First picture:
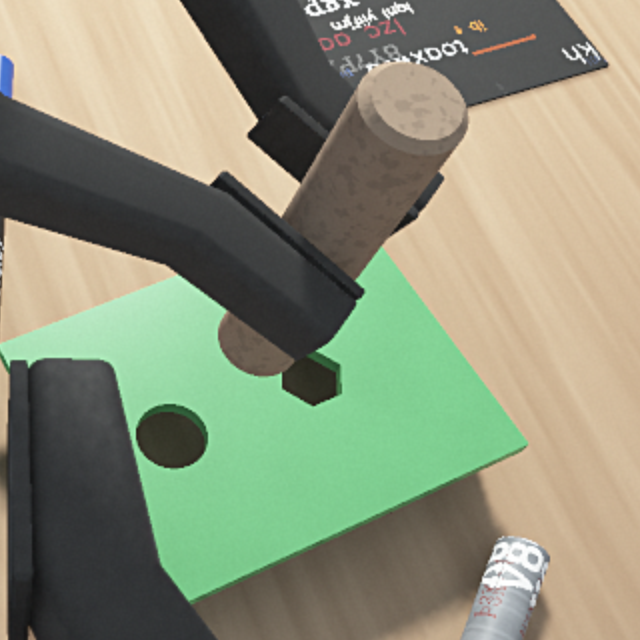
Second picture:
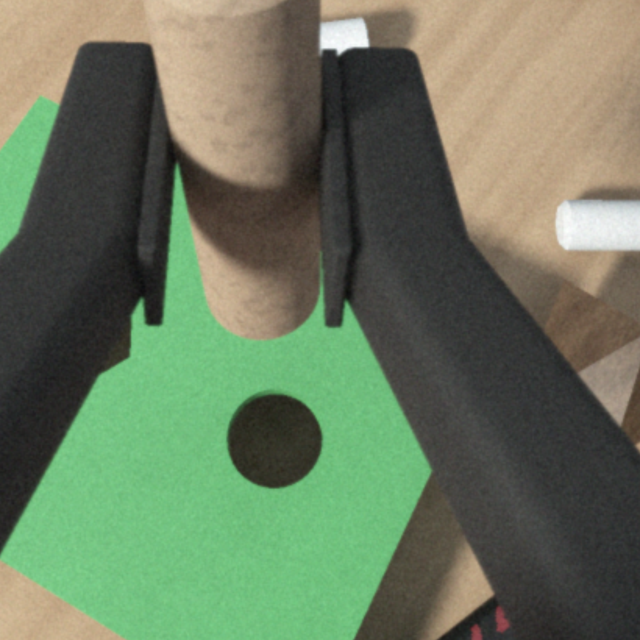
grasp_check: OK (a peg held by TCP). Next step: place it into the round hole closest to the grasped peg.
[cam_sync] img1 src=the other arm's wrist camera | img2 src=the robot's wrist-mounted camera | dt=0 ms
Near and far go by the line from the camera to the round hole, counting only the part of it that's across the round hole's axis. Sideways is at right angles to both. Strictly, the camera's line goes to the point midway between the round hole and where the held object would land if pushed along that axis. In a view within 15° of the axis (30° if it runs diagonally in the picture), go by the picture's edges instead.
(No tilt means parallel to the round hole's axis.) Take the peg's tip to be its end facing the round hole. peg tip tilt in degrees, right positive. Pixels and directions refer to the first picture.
-7
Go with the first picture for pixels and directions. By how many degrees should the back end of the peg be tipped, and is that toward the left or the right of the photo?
7°, toward the left.
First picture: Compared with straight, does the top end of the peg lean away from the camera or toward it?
toward
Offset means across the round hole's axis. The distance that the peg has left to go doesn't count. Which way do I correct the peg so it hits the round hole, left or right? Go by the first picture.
left
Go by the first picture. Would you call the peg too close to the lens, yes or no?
Yes
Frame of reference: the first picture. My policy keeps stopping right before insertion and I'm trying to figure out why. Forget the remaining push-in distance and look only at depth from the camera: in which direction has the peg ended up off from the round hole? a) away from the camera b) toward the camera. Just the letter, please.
b
